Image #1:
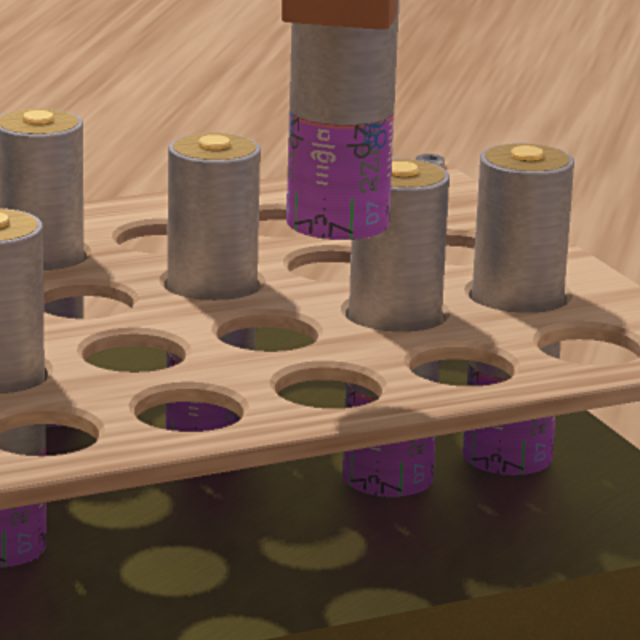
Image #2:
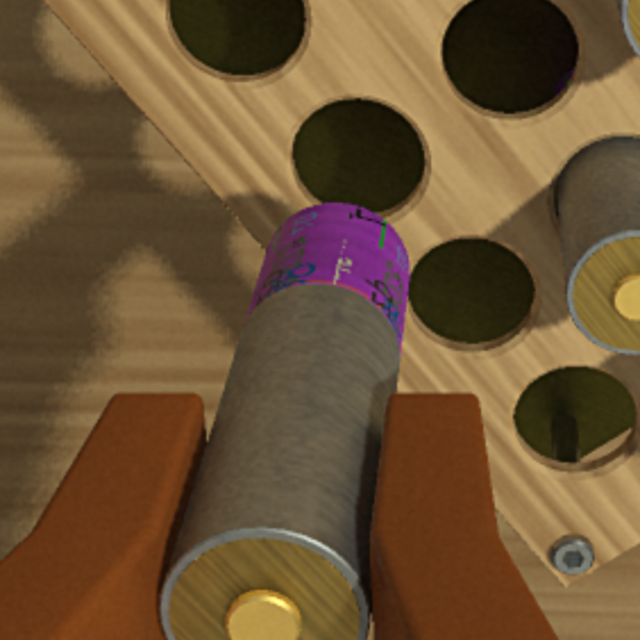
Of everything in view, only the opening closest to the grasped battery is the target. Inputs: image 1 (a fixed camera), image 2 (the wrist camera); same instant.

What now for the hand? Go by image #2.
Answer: It's lined up and straight, so push it straight in.
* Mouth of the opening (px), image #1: (328, 384)
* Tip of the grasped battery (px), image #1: (337, 223)
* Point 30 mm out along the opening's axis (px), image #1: (334, 229)
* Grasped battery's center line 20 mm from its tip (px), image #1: (341, 115)
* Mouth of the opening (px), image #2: (357, 164)
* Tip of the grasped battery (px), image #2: (337, 267)
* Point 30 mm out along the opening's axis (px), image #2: (336, 259)
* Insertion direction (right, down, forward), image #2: [0.00, -0.40, 0.92]
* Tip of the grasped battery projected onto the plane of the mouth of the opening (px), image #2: (358, 167)
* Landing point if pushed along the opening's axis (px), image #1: (331, 384)
